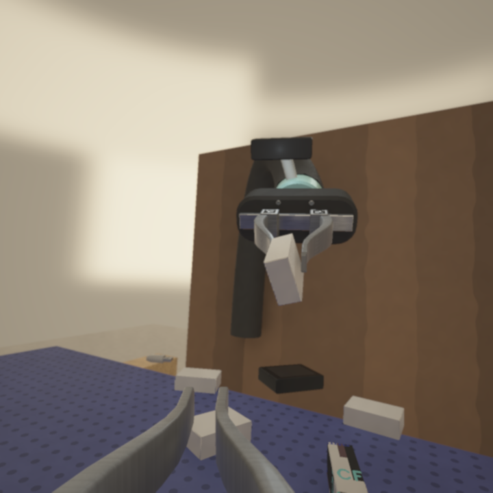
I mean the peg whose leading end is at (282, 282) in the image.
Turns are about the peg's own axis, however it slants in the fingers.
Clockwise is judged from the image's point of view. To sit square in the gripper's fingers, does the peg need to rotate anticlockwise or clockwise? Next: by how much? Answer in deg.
Clockwise, 17 degrees
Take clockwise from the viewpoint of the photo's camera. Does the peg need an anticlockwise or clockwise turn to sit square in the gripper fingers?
Clockwise
